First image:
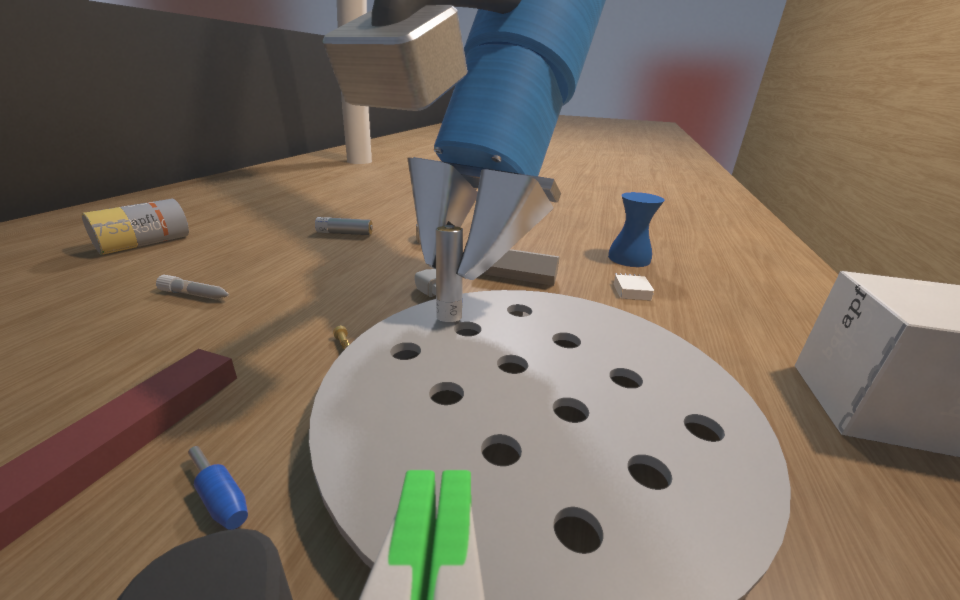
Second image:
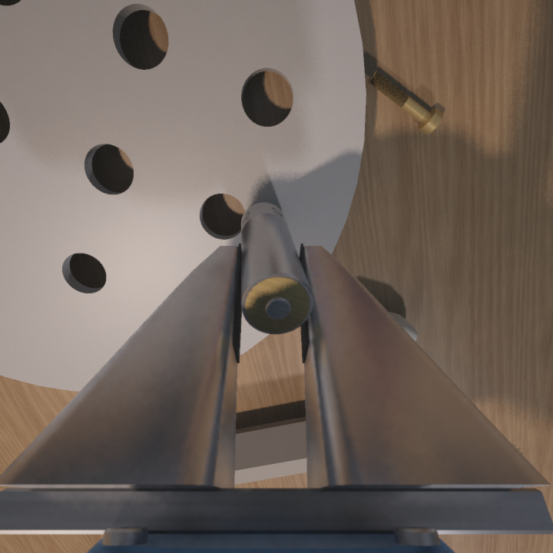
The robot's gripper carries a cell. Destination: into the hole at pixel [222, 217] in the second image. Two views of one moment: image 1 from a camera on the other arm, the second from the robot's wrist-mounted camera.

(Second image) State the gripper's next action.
Tilt the cell's rear end 4 degrees left and 6 degrees up in the image, pivoting on its tip. Shift the cell 13 mm left and 2 mm up in the image. Then slide it straight in.
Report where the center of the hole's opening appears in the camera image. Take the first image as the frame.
(467, 328)
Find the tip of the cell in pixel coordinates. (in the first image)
(449, 317)
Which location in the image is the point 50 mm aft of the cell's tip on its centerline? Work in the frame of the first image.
(449, 228)
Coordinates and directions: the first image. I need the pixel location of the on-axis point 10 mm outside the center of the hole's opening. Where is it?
(468, 312)
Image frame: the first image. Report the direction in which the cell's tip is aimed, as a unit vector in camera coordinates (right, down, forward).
[-0.03, 0.93, 0.35]
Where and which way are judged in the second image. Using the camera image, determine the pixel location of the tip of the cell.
(263, 223)
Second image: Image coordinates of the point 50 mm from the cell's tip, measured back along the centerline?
(277, 306)
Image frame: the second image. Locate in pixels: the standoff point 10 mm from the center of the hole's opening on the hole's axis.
(218, 224)
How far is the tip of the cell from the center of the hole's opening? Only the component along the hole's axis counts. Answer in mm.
2 mm
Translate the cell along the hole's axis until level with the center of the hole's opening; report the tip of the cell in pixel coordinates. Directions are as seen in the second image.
(263, 222)
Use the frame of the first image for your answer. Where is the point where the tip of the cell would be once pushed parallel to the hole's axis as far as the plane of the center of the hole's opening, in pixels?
(449, 320)
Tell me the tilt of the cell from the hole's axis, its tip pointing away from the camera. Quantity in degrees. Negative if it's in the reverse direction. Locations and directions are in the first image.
-7
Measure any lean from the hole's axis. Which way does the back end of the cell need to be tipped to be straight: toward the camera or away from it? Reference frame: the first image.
The back end needs to be tipped toward the camera.
